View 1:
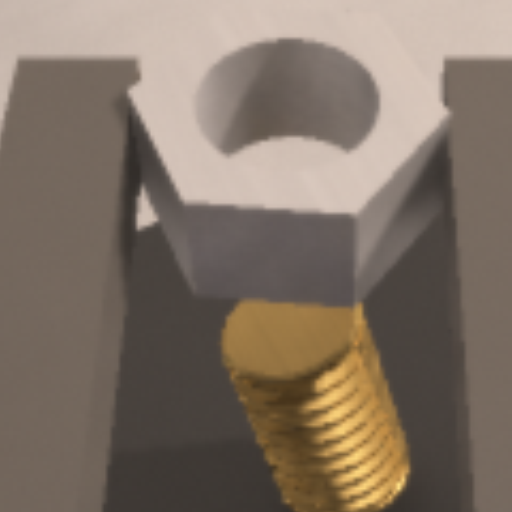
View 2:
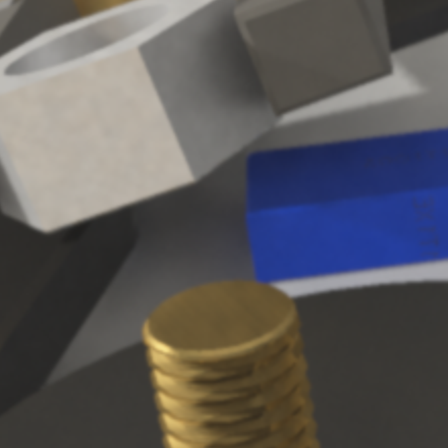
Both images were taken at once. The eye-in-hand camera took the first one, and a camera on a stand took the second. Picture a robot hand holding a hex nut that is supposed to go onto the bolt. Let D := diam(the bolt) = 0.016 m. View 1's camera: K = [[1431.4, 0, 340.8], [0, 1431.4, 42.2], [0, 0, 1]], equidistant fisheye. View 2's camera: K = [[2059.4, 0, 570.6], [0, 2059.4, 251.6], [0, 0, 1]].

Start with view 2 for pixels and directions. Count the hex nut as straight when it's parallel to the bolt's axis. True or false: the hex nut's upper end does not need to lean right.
false

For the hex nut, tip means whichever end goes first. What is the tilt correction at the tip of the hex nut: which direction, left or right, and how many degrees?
Left, 13°

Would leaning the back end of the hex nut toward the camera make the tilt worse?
No

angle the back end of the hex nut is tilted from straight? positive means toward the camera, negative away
-10°

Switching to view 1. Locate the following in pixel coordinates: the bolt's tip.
(289, 324)

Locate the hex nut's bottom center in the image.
(290, 200)

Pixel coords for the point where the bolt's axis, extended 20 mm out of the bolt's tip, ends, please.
(236, 182)

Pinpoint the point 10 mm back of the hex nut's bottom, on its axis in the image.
(287, 129)

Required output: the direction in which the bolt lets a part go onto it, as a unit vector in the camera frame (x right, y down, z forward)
[0.23, 0.81, 0.54]

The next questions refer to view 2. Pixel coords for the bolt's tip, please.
(219, 314)

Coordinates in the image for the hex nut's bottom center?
(144, 167)

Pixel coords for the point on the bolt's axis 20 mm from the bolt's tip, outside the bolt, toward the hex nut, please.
(187, 135)

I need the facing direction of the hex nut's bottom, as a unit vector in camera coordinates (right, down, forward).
[0.33, 0.89, 0.33]

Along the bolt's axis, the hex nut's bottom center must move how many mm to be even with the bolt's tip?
17 mm

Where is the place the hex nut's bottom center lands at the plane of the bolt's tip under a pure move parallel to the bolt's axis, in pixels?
(172, 318)

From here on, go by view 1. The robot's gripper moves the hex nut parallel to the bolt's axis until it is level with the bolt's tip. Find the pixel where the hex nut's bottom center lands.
(332, 320)

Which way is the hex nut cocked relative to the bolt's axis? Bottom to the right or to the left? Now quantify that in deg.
Left, 11 deg

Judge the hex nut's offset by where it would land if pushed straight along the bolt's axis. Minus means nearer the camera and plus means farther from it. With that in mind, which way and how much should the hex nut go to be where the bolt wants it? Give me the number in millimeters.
+2 mm

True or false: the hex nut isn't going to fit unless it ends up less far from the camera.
False
